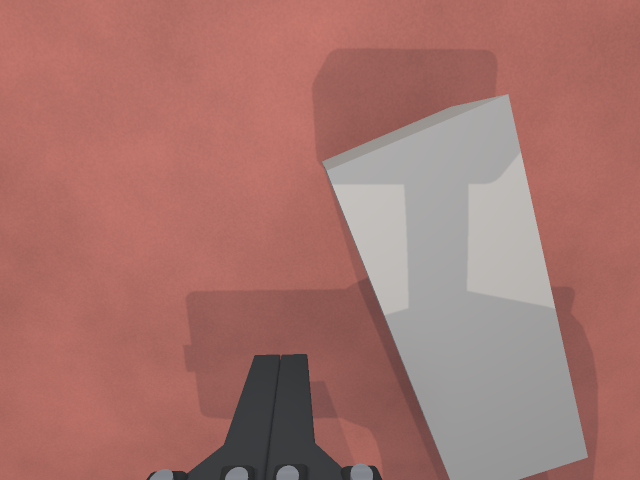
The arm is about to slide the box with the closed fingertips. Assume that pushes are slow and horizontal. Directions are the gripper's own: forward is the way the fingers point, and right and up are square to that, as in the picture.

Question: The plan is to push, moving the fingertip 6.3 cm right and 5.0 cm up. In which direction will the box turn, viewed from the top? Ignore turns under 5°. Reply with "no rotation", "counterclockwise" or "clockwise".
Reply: clockwise

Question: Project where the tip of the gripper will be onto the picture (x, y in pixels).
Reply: (486, 240)

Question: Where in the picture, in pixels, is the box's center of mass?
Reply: (454, 309)

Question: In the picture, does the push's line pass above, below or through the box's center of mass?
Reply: Above it
